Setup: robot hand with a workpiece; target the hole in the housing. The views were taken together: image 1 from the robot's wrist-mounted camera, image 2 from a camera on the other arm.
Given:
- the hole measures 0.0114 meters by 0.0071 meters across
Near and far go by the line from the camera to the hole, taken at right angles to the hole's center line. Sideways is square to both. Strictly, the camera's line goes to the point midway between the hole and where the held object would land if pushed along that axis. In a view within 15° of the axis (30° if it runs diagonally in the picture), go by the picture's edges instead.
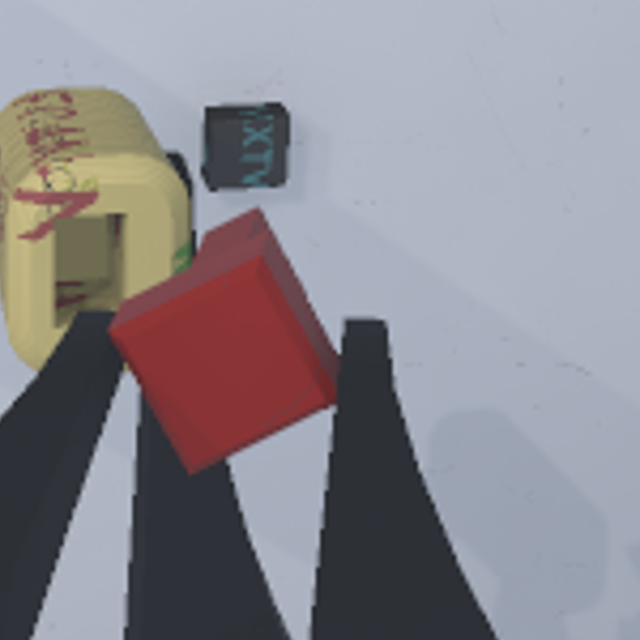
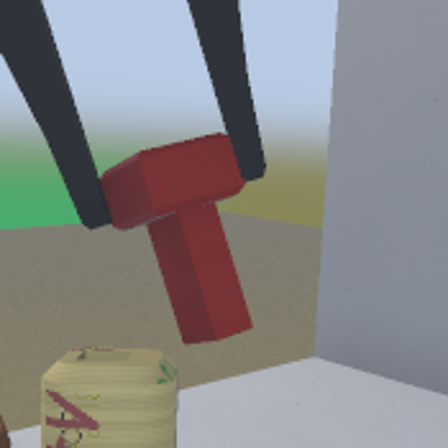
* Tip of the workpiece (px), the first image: (256, 262)
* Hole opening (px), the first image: (90, 270)
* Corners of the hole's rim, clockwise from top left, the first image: (53, 217), (126, 213), (125, 321), (53, 328)
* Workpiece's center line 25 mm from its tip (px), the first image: (227, 359)
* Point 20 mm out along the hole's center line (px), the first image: (118, 349)
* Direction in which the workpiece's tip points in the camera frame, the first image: [-0.03, -0.16, 0.99]
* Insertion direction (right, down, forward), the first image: [-0.34, -0.19, 0.92]
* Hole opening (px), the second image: (104, 355)
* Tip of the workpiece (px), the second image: (217, 337)
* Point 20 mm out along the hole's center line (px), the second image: (106, 214)
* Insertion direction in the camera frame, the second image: [-0.02, 0.99, 0.11]
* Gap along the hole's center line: 3.0 mm
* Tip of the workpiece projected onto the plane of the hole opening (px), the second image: (217, 357)
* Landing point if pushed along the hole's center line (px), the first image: (250, 252)
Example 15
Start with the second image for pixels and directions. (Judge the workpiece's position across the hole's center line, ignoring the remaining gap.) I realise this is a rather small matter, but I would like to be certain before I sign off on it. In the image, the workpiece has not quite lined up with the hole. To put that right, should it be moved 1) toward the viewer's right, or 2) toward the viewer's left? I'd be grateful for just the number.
2
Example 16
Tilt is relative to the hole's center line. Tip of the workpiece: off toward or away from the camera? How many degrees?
Toward, 2°
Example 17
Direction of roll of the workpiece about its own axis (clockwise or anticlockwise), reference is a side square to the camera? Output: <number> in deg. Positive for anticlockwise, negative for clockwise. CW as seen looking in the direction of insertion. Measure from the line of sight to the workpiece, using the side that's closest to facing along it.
+28
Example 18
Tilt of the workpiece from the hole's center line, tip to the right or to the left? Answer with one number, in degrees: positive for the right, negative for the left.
+18
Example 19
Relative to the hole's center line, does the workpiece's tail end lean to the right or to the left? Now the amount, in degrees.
Left, 18 degrees
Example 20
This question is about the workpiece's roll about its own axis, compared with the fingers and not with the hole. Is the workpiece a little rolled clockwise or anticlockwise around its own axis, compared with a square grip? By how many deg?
Anticlockwise, 29 degrees
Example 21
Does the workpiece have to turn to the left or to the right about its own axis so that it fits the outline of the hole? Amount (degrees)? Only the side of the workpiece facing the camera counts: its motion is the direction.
Left, 29 degrees
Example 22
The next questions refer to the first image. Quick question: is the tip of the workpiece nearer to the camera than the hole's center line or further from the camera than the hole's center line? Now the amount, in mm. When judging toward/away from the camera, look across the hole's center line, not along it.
Further, 6.3 mm
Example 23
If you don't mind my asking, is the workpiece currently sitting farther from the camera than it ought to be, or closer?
farther
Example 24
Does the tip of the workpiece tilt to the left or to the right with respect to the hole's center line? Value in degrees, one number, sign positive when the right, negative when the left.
+16
